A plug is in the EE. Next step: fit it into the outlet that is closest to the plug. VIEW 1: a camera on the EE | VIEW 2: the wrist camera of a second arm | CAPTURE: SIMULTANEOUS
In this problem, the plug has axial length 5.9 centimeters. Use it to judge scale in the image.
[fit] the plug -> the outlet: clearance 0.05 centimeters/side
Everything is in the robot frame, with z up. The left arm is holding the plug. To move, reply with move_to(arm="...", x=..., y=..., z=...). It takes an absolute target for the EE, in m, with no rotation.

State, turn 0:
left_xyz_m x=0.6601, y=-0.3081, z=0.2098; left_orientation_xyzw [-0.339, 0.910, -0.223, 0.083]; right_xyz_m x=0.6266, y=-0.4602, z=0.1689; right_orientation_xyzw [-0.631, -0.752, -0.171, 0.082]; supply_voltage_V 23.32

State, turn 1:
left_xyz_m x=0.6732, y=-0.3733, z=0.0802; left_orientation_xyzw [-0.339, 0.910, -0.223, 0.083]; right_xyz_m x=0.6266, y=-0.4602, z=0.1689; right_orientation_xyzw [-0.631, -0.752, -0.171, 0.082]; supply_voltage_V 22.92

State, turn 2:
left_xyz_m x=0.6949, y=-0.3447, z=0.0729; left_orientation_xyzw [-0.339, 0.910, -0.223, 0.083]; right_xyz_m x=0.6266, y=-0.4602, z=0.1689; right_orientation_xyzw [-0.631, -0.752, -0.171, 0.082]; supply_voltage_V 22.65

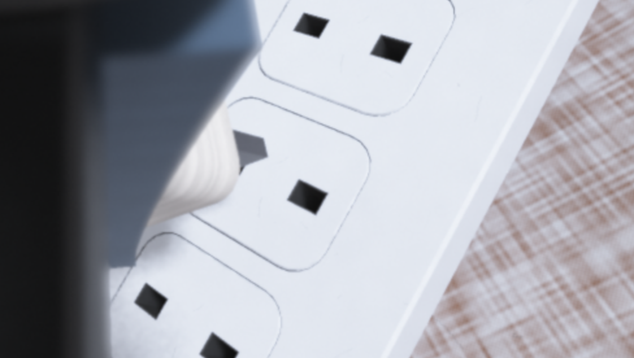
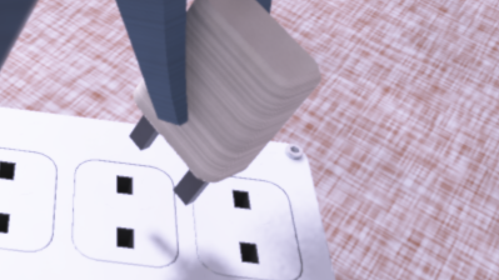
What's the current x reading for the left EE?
0.6949
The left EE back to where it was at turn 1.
move_to(arm="left", x=0.6732, y=-0.3733, z=0.0802)
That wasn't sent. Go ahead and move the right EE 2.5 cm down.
move_to(arm="right", x=0.6266, y=-0.4602, z=0.1439)
